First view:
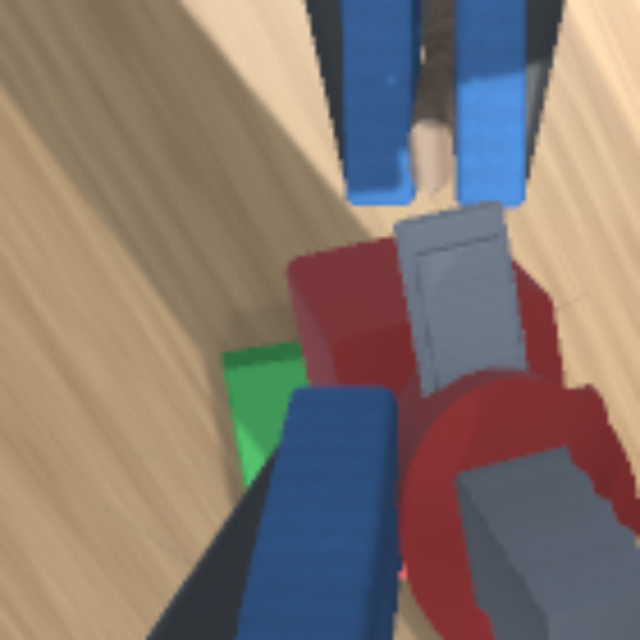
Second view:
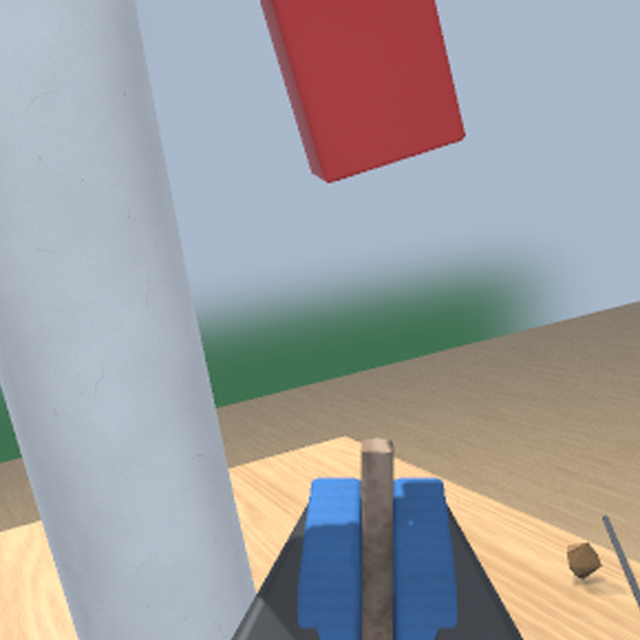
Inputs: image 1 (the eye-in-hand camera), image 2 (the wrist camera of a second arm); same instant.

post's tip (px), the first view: x=430, y=155
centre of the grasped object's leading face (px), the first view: x=403, y=349
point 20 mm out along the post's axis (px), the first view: x=416, y=259
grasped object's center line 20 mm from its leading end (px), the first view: x=481, y=467
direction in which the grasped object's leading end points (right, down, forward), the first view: [-0.29, -0.38, 0.88]
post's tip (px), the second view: x=377, y=445
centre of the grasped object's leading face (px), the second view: x=383, y=158
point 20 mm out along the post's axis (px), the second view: x=377, y=238
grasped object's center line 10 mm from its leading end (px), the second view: x=353, y=43
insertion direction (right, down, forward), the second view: [0.00, 0.94, 0.35]
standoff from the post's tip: 27.0 mm
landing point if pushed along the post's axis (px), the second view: x=383, y=437
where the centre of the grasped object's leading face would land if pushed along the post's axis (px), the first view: x=423, y=196
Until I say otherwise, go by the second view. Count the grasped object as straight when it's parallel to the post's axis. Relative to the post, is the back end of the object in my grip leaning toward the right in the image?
No
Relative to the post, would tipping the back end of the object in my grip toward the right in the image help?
Yes
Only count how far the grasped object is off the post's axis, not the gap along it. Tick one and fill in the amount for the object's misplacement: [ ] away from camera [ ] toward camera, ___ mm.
Away from camera, 3.4 mm
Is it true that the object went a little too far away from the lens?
Yes
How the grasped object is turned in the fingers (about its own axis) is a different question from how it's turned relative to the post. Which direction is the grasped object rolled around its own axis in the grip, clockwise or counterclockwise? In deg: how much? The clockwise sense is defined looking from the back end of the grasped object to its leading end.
9° counterclockwise
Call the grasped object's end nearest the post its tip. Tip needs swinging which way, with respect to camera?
Toward the camera.
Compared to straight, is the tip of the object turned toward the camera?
No
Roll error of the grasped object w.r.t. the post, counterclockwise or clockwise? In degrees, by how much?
8° counterclockwise
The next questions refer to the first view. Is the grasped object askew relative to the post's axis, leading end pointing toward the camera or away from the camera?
away
